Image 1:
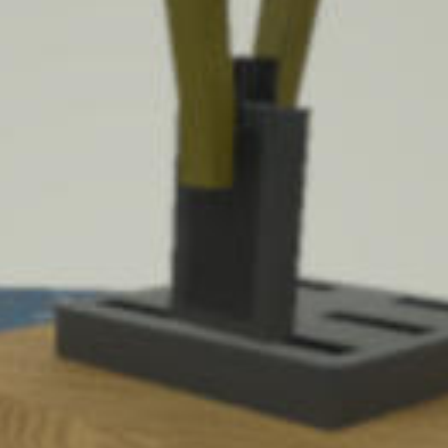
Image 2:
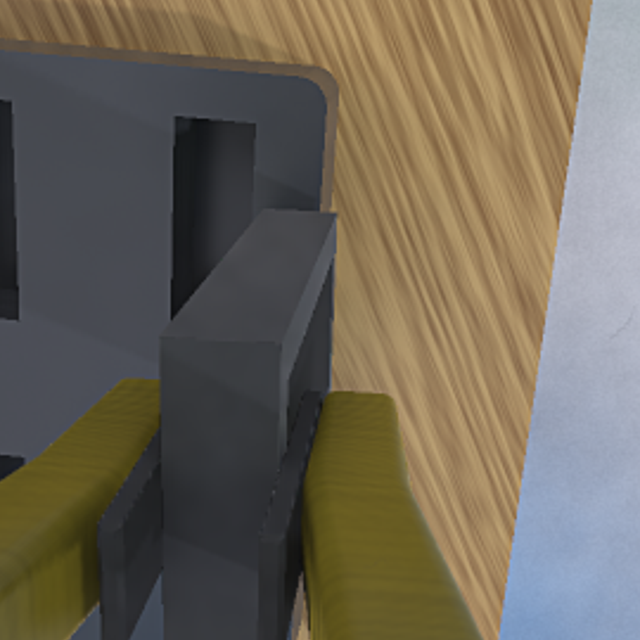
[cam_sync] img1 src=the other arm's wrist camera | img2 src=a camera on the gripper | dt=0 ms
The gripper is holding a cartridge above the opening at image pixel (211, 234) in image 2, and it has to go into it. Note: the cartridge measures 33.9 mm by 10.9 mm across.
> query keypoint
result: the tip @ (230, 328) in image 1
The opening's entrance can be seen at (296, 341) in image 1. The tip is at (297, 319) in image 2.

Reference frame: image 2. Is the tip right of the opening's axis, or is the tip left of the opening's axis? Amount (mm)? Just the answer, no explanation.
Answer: right, 14 mm

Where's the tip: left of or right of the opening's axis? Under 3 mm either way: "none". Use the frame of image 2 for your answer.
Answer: right
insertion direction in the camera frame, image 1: [-0.01, 0.97, 0.25]
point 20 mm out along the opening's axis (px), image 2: (176, 274)
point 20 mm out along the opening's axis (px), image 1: (300, 267)
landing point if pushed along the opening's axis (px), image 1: (229, 342)

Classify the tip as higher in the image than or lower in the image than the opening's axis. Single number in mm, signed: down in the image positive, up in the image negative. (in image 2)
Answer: 12

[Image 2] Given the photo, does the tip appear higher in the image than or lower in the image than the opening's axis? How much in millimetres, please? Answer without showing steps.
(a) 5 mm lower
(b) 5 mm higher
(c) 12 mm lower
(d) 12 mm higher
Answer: c

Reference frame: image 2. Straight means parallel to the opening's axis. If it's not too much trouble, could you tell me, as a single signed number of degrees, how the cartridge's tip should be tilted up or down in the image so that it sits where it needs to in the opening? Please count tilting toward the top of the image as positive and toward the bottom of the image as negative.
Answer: +2°
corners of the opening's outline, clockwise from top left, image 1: (232, 333), (261, 327), (365, 348), (336, 356)
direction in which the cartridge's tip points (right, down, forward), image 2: [0.06, -0.26, 0.96]
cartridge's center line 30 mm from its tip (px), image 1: (236, 215)

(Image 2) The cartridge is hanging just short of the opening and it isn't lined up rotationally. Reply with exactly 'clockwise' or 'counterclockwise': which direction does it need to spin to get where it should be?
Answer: clockwise

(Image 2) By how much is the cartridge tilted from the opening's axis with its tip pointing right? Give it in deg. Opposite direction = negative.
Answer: -1
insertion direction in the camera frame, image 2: [0.09, -0.30, 0.95]
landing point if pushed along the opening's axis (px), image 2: (301, 311)

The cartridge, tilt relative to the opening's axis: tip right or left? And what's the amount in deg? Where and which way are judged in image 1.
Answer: left, 1°

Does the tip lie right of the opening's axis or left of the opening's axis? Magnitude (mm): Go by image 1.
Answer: left, 18 mm

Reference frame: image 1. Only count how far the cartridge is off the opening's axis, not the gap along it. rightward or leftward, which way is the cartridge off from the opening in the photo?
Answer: leftward

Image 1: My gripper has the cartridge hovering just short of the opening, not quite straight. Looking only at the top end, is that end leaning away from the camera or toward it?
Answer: Toward the camera.

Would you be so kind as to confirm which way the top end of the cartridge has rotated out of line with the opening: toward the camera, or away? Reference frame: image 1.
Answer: Toward
